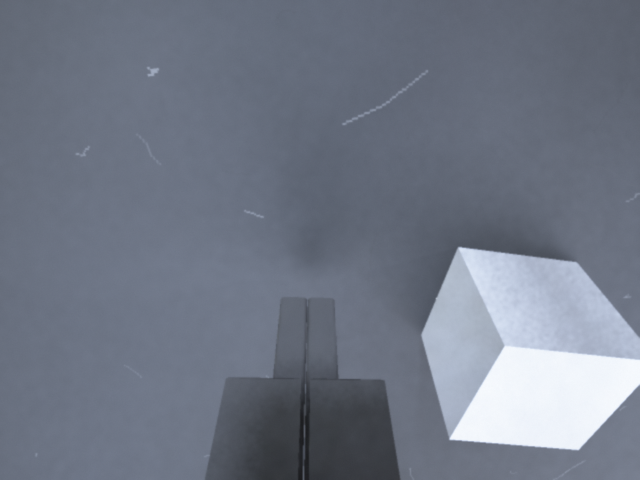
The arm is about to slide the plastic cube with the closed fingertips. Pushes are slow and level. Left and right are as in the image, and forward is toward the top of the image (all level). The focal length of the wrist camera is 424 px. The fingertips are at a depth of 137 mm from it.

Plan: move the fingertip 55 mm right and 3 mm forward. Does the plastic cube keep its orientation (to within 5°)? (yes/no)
no

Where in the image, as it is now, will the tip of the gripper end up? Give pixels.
(480, 300)

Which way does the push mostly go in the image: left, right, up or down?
right

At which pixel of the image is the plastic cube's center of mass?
(516, 345)

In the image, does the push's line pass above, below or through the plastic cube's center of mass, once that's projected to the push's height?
Above it

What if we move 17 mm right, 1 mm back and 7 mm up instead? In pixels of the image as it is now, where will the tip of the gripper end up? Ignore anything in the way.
(360, 326)

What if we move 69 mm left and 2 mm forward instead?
(89, 305)

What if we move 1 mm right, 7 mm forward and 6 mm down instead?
(311, 279)

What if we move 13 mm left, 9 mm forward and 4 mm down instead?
(265, 280)

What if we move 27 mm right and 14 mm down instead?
(386, 281)
